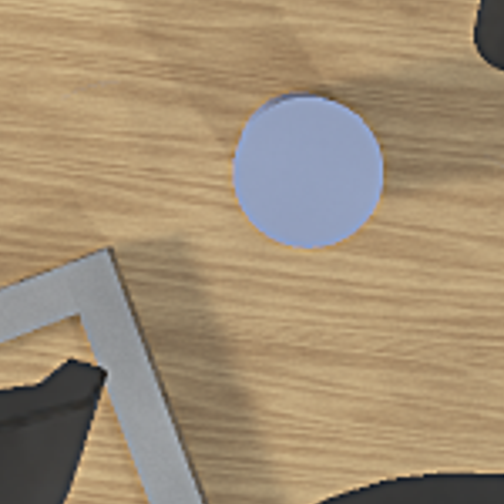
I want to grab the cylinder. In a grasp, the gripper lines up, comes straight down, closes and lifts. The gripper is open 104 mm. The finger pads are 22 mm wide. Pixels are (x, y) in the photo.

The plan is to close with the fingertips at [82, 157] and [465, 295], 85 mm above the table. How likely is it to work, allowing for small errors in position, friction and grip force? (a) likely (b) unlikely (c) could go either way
c
